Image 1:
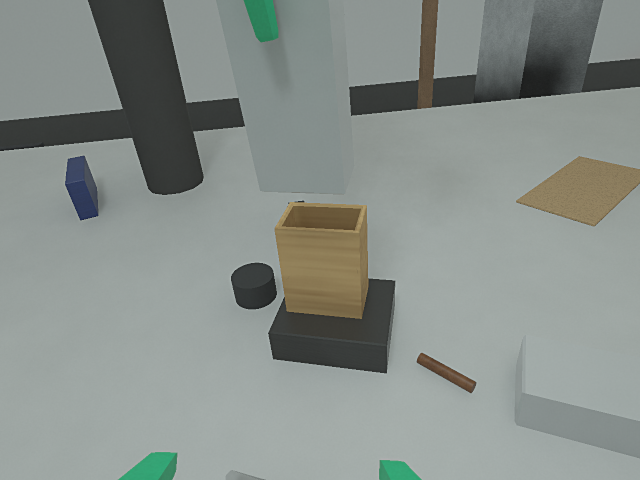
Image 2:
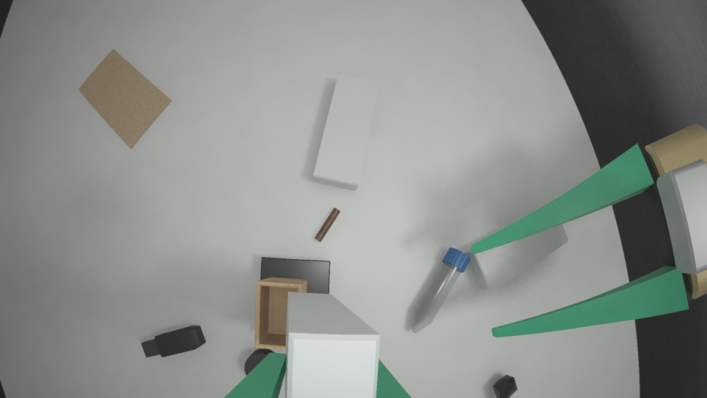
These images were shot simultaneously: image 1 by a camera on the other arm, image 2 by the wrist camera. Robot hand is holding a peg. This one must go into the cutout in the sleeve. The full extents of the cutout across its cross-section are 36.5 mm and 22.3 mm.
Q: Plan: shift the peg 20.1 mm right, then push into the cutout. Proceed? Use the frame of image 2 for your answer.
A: Not yet. That move goes the wrong way. Swing the peg's rear end 7° left, pivoting on its tip. Shift the peg 20.1 mm left. Then slide it straight in.
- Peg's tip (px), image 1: (308, 180)
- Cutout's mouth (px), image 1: (321, 215)
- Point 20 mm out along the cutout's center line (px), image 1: (318, 179)
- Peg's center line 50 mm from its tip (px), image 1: (290, 59)
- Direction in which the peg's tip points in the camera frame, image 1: [0.11, 0.77, 0.63]
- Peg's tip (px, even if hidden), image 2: (307, 327)
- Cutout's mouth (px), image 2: (277, 316)
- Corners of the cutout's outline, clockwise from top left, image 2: (260, 285), (296, 288), (295, 347), (258, 344)
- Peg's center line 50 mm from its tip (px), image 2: (315, 353)
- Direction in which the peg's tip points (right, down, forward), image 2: [-0.19, 0.17, 0.97]
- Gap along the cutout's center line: 28.7 mm
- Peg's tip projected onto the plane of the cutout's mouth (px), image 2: (310, 318)
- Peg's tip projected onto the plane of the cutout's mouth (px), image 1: (313, 237)

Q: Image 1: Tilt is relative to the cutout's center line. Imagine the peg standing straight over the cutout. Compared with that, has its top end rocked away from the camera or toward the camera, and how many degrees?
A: Toward the camera, 7 degrees.
